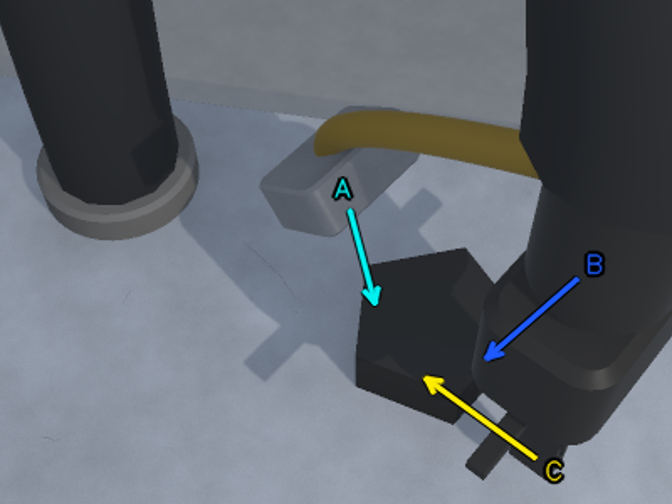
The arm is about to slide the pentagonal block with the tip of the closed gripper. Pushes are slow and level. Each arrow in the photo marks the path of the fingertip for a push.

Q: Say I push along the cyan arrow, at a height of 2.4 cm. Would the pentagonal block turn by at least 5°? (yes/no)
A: yes
